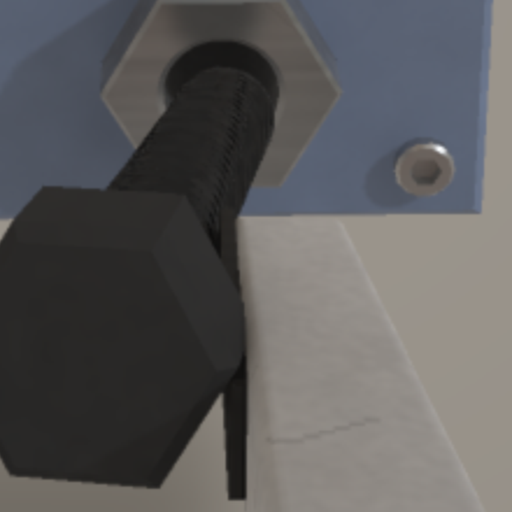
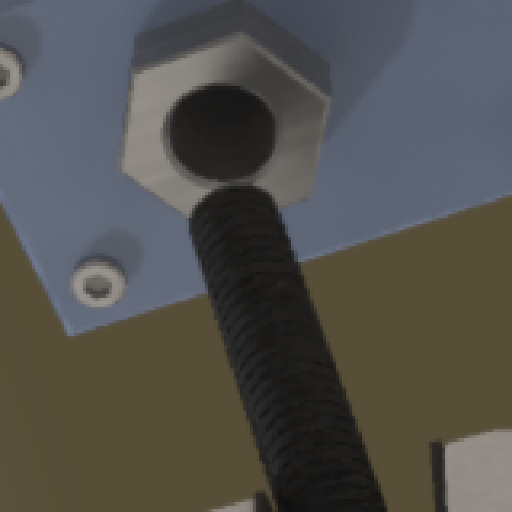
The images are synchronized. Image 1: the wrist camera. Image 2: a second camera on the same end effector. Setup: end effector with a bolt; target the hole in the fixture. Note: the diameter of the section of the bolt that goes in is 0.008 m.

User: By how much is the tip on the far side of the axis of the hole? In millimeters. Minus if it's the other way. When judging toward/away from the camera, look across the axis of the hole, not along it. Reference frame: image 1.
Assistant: -2.8
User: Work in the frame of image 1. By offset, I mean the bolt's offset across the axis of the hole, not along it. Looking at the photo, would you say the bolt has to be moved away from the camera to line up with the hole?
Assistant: Yes
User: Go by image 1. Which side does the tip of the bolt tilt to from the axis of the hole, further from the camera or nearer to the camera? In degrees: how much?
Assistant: further, 14.6°
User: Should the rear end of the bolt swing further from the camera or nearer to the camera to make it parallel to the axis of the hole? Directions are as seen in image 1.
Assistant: further
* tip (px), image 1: x=224, y=116
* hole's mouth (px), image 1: x=221, y=96
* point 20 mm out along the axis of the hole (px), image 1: x=230, y=220
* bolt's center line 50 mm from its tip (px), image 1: x=93, y=342
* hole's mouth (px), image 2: x=222, y=137
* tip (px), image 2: x=232, y=217
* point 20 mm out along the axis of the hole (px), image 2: x=217, y=257
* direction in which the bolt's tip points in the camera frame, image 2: [-0.21, -0.71, 0.67]
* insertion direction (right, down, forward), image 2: [0.03, -0.60, 0.80]
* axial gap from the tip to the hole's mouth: 9.3 mm
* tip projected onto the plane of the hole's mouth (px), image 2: x=234, y=163
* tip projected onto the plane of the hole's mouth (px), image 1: x=221, y=65
